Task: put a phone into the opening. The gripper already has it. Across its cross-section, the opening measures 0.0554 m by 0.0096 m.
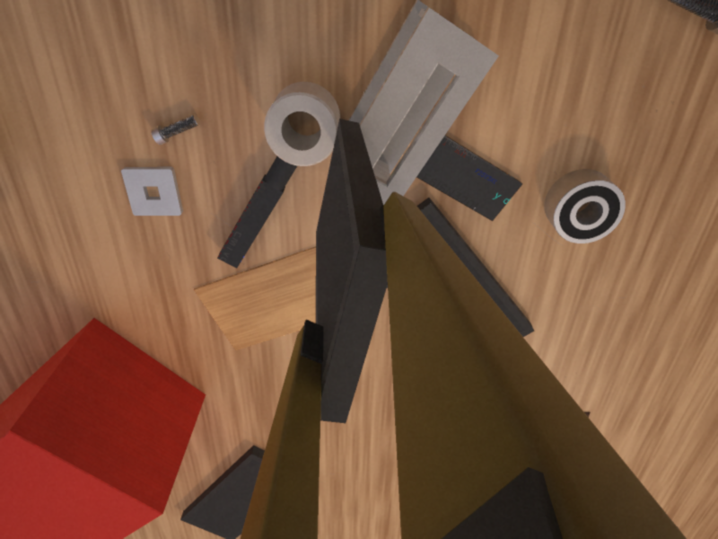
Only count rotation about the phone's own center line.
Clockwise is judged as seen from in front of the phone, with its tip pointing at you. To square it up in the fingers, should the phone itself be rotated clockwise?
no
